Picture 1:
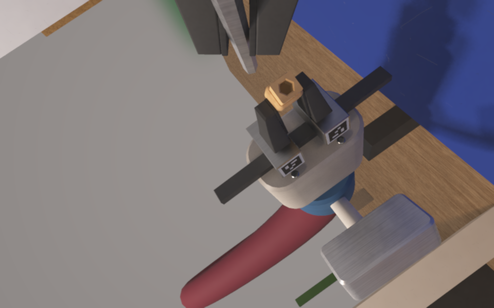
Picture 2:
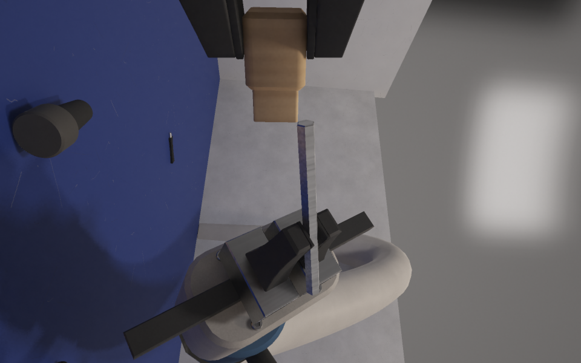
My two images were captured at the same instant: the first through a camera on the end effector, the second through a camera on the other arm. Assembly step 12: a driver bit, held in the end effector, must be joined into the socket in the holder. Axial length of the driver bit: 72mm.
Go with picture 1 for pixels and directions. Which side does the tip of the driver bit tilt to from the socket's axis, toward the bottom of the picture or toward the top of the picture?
Up
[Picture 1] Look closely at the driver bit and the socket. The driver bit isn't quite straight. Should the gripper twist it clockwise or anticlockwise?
anticlockwise
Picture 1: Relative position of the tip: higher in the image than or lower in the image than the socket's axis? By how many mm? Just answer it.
6.5 mm higher
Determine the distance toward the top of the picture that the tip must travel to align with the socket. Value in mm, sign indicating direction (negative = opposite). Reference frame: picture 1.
-6.5
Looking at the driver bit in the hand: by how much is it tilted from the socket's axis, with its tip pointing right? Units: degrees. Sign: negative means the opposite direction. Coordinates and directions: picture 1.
+4
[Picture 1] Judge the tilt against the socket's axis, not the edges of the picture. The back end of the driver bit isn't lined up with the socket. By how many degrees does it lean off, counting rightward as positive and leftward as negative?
-4°
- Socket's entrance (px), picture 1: (286, 87)
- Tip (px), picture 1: (250, 67)
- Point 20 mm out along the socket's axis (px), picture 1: (292, 77)
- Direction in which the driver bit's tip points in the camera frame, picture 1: [0.07, -0.09, 0.99]
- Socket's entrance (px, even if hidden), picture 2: (276, 115)
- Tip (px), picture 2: (305, 122)
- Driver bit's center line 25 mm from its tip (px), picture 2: (308, 193)
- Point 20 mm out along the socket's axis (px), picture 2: (276, 182)
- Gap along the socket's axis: 7.5 mm
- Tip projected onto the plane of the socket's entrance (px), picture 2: (306, 97)
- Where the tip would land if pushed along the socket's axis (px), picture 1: (250, 71)
